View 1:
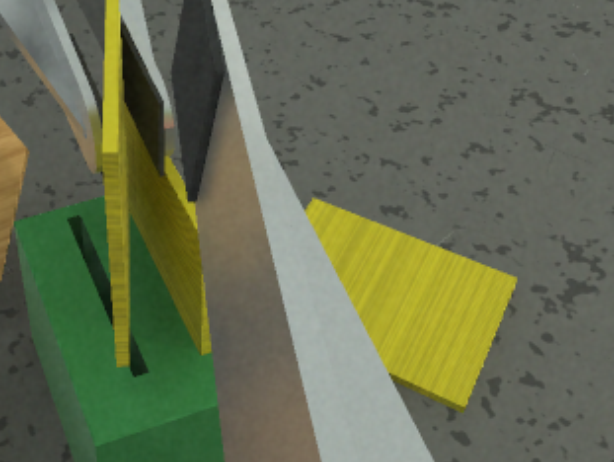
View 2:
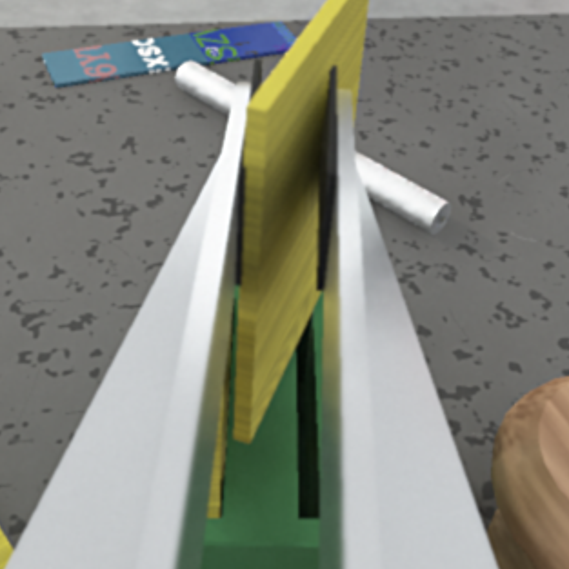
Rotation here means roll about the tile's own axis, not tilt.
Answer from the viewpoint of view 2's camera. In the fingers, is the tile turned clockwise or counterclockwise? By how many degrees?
17° clockwise
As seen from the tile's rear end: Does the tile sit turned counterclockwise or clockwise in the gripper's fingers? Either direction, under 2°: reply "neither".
Clockwise
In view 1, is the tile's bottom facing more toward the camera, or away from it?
Away
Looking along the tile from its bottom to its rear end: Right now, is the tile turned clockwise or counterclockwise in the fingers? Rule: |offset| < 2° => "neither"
Counterclockwise
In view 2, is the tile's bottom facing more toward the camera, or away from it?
Away
